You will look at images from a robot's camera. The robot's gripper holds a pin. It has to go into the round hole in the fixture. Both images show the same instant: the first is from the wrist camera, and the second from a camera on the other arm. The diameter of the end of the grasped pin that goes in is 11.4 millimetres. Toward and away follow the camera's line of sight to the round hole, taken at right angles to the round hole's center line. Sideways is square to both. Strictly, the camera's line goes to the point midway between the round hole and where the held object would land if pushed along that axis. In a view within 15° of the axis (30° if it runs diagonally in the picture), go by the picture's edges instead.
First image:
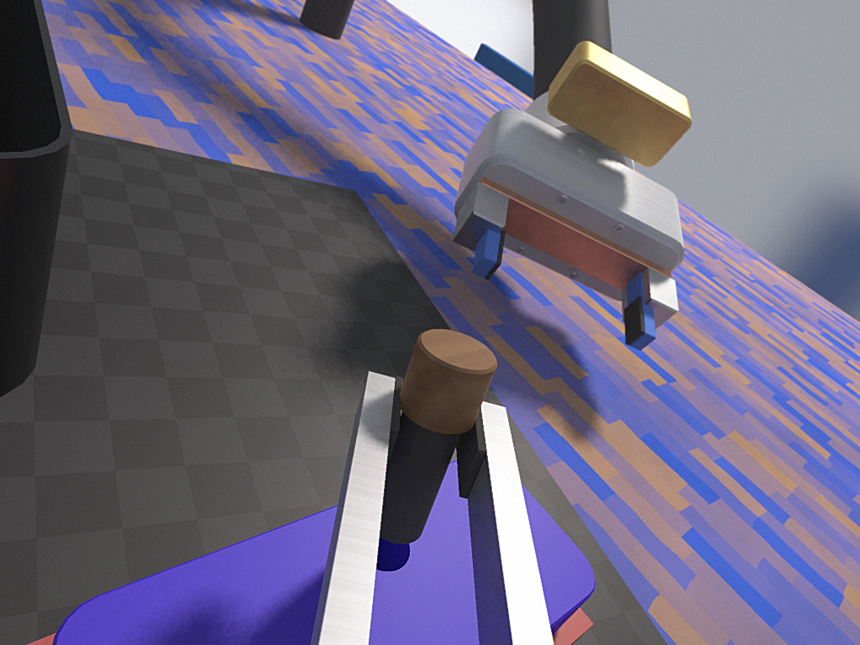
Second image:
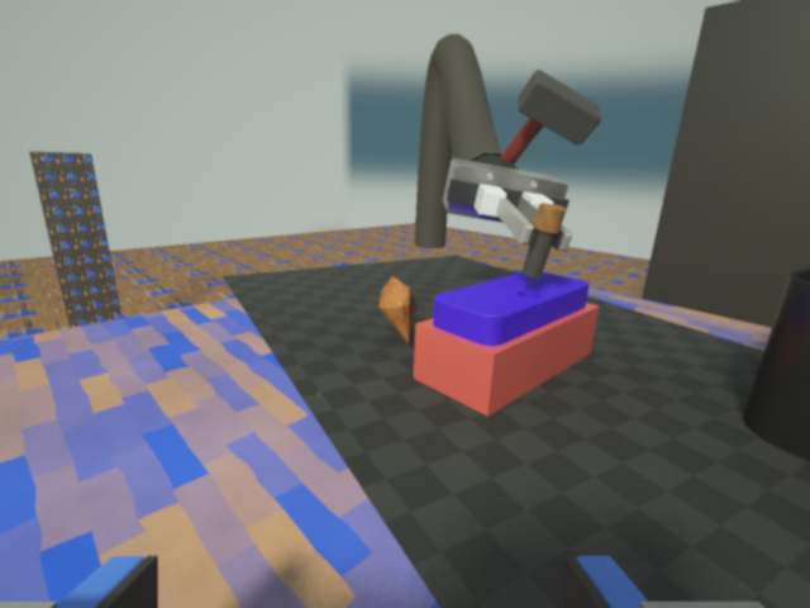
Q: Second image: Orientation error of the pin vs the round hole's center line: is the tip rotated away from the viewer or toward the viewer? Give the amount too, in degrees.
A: 4° away

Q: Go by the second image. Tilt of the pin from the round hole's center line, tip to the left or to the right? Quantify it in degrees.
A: 10° left

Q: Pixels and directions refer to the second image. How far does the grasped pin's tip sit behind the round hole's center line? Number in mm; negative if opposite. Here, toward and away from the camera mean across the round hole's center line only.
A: 3.5

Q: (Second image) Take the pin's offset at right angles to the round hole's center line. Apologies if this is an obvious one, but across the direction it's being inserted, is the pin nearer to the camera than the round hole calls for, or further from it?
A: further

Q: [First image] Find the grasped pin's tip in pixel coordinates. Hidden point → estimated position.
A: [394, 524]

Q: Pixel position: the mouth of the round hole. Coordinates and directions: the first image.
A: [381, 542]

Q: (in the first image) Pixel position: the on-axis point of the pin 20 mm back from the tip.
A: [423, 443]

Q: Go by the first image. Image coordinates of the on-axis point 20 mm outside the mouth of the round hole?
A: [420, 481]

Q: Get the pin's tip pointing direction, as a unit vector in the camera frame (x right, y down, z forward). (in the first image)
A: [-0.29, 0.87, 0.40]

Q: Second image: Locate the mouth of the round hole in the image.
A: [528, 294]

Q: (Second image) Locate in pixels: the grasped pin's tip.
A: [530, 275]

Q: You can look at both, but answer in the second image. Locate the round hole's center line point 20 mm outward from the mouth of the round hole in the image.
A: [533, 260]

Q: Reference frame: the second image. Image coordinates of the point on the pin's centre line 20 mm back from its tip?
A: [541, 242]

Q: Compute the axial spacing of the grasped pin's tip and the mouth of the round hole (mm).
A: 10.2

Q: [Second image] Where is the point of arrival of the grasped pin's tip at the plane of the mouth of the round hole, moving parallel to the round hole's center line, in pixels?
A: [528, 292]

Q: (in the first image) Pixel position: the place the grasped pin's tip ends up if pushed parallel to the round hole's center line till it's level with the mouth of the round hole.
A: [374, 554]
